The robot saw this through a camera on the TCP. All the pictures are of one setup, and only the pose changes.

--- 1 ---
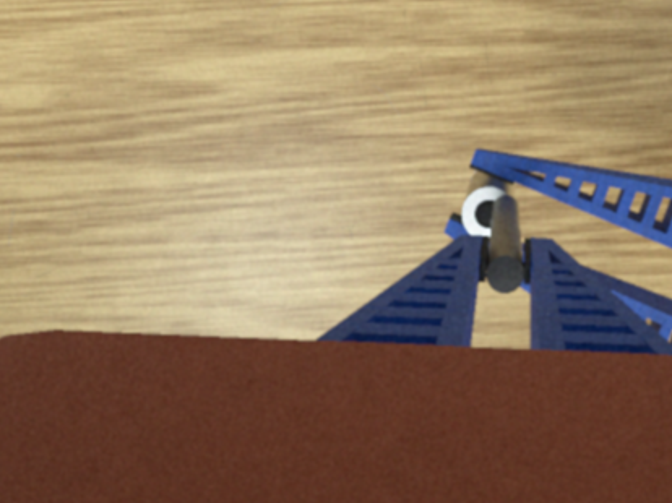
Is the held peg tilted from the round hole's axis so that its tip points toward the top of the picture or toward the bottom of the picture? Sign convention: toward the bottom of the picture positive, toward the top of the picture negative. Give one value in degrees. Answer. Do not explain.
2.9
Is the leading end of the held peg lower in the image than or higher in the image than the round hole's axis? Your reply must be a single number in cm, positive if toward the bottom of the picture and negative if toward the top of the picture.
-0.31
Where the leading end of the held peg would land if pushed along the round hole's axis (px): (505,202)
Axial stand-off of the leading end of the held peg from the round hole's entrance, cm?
Unclear when looking along the axis: roughly 0.00 to 1.40 cm. A look from the side would settle it.

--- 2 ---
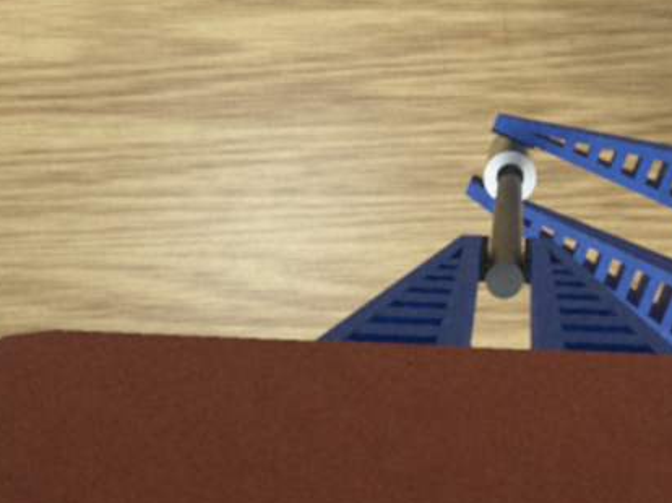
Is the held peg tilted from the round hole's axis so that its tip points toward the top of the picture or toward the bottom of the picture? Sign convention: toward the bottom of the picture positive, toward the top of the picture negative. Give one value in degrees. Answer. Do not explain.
0.0
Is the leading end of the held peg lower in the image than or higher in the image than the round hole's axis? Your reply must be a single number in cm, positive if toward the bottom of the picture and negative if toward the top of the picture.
0.00
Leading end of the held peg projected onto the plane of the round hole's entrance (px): (510,177)
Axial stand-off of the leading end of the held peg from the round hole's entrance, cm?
Unclear when looking along the axis: roughly 0.00 to 1.90 cm. A look from the side would settle it.

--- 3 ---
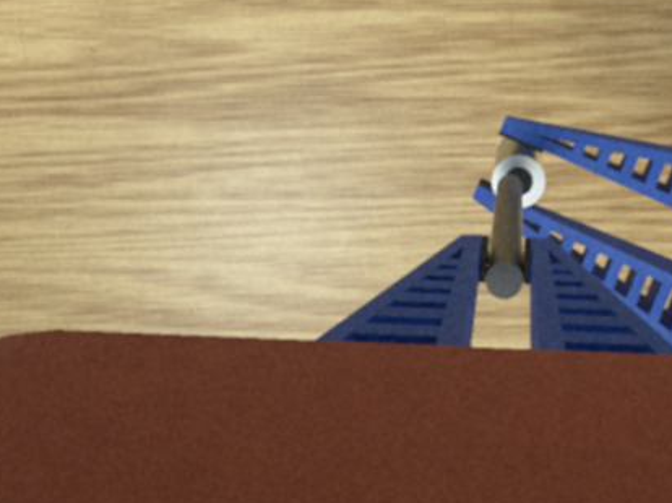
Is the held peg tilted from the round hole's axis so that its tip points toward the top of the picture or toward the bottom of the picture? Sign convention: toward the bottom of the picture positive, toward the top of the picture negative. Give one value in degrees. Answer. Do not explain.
0.0
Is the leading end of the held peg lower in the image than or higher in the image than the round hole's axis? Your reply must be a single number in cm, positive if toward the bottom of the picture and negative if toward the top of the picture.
0.00
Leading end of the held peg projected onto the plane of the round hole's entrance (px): (509,181)
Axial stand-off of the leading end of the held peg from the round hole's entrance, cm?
Unclear when looking along the axis: roughly 0.00 to 1.40 cm. A look from the side would settle it.

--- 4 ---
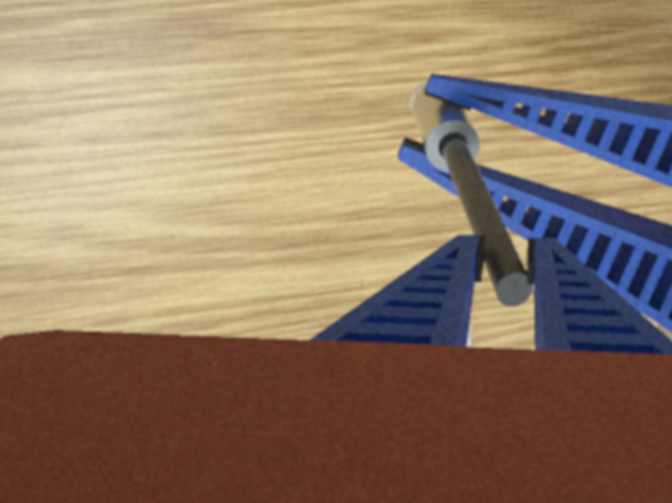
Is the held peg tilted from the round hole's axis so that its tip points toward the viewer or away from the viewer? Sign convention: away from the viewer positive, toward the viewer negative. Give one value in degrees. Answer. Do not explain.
0.0
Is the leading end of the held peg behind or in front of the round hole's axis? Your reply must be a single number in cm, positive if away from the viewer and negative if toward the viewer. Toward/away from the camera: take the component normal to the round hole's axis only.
0.00
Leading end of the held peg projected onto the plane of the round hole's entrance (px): (453,146)
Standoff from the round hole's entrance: 0.44 cm

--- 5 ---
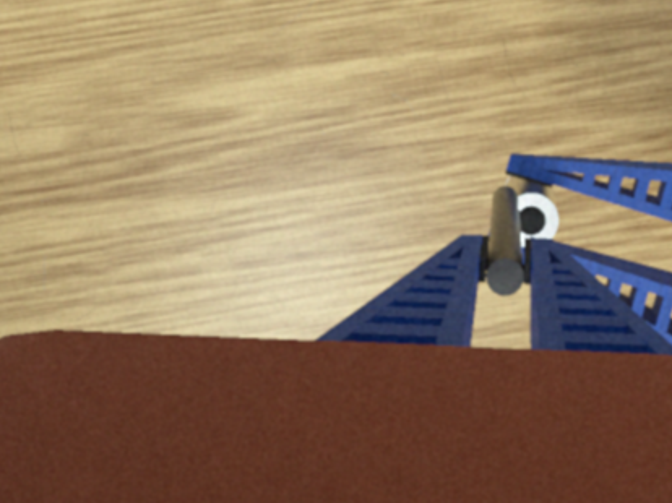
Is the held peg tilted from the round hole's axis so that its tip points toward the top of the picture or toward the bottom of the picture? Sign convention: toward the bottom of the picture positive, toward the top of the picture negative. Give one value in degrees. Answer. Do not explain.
1.8
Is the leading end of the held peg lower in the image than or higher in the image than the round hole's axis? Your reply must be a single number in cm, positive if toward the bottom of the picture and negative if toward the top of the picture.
-0.61
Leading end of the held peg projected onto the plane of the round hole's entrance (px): (505,198)
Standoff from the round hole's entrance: 0.03 cm

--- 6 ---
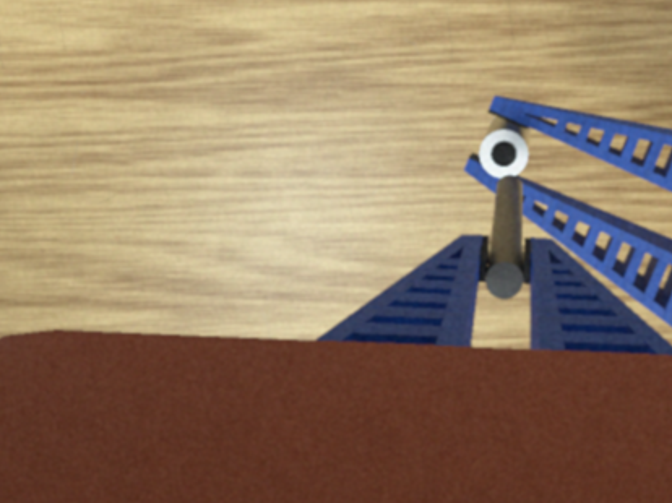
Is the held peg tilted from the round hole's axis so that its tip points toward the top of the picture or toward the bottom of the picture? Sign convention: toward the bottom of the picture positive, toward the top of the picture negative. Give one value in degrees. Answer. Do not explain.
-0.1
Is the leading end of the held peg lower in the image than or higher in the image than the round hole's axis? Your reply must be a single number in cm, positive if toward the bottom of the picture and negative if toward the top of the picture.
0.30
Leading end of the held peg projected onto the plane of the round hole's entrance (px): (514,163)
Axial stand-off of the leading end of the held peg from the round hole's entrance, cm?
Unclear when looking along the axis: roughly 1.00 to 3.80 cm. A look from the side would settle it.

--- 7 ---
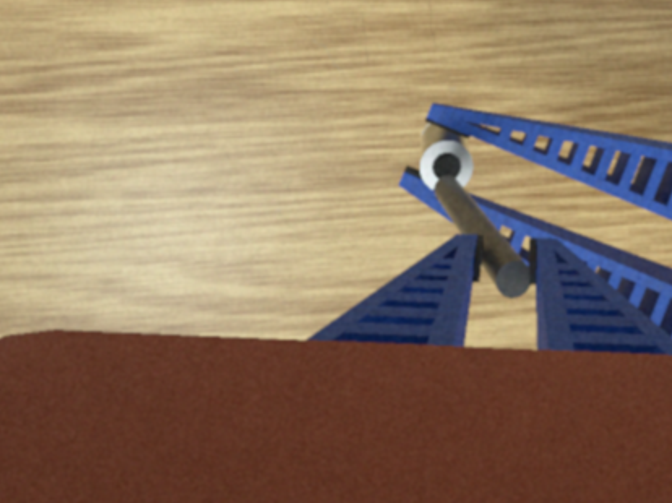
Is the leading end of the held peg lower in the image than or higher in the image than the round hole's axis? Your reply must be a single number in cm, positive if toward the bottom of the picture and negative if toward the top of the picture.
0.35
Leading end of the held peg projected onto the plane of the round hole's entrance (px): (445,178)
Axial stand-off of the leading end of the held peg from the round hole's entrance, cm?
Unclear when looking along the axis: roughly 0.00 to 1.90 cm. A look from the side would settle it.

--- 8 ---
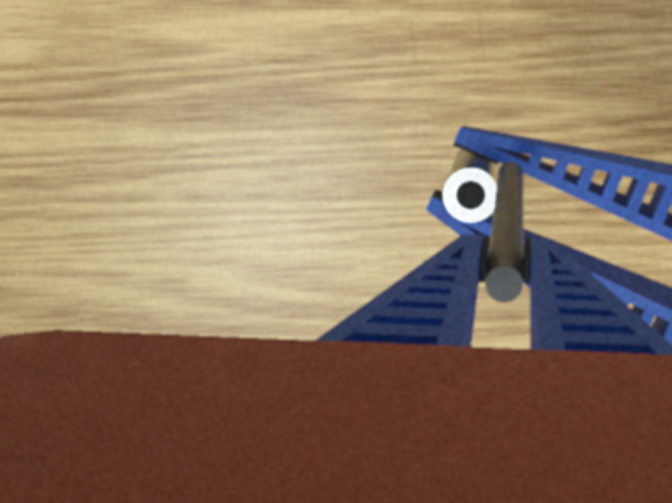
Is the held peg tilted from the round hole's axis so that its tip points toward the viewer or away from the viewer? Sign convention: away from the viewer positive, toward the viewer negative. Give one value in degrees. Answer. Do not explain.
-2.2
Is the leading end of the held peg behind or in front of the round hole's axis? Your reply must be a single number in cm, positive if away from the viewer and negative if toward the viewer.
-0.73
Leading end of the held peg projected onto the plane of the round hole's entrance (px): (510,174)
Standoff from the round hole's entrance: 0.03 cm
